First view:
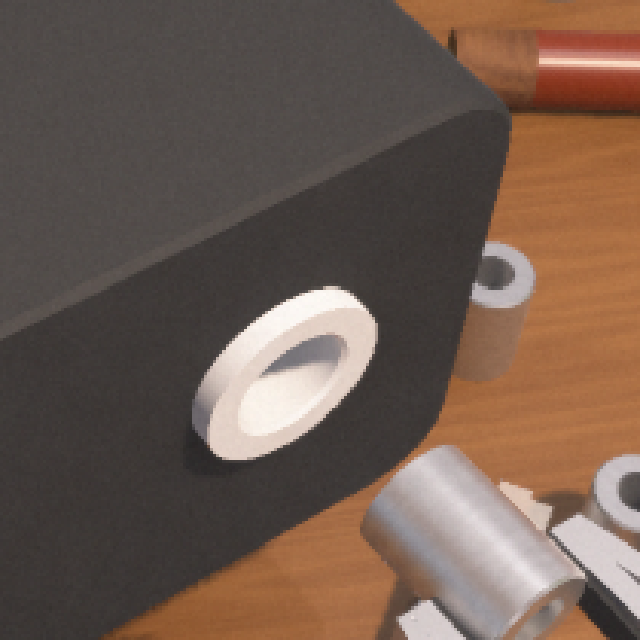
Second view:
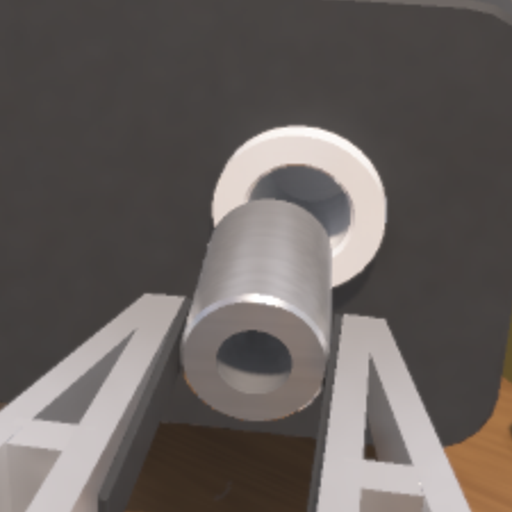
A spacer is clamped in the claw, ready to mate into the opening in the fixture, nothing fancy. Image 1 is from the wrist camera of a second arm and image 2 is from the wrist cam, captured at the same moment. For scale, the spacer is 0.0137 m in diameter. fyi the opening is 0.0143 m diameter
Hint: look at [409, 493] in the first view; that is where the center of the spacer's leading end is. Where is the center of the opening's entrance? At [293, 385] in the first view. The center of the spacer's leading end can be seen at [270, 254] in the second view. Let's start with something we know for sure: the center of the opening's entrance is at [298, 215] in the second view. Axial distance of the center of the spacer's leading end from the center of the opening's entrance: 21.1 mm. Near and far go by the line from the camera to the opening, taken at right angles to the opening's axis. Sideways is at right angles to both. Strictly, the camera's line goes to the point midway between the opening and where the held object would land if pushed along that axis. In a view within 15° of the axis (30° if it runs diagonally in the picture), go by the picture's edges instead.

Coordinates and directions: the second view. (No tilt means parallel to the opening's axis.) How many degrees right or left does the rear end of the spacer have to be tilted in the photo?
3° left.
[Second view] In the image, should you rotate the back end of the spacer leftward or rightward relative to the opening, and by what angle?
Leftward, 3°
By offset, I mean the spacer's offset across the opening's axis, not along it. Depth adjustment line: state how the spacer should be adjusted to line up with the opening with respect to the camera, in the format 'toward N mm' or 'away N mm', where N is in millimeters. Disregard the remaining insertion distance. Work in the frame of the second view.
away 5.5 mm
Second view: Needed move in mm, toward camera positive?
-5.5 mm
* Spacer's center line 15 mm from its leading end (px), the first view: [509, 594]
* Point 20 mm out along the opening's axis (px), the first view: [404, 511]
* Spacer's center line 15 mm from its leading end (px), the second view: [258, 335]
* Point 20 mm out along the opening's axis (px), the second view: [279, 295]
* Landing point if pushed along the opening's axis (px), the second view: [291, 176]
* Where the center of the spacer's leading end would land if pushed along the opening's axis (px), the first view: [289, 358]
